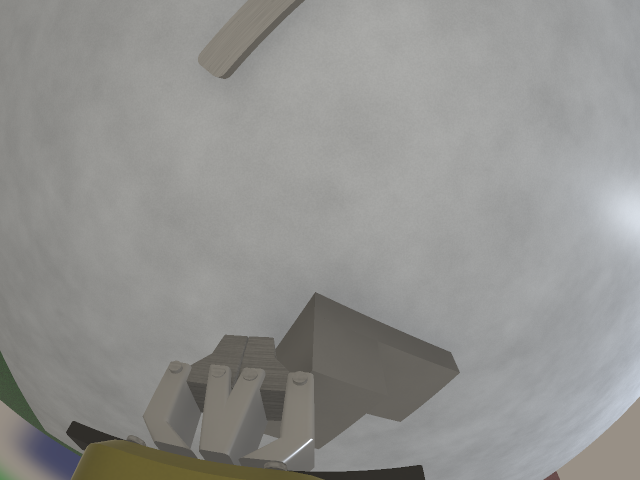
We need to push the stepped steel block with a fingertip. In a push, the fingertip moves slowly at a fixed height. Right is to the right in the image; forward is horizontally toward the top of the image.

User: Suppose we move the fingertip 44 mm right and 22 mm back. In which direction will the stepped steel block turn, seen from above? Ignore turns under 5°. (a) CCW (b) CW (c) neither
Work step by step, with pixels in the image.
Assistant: The push goes from (251, 353) to (363, 389).
In the image, it goes mostly right.
The center of mass is at (347, 376). Projected to the push's height, it's at (350, 414).
The push's line passes above the center of mass.
Pushing right, above the center of mass, turns it clockwise.
Answer: b

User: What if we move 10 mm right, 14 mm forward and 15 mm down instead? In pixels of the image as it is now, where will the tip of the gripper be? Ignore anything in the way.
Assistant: (280, 302)

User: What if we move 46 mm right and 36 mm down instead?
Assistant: (364, 300)

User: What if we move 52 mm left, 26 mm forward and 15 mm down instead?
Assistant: (135, 269)

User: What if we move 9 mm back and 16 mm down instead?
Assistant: (261, 342)

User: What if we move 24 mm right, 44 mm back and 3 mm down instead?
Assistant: (315, 411)
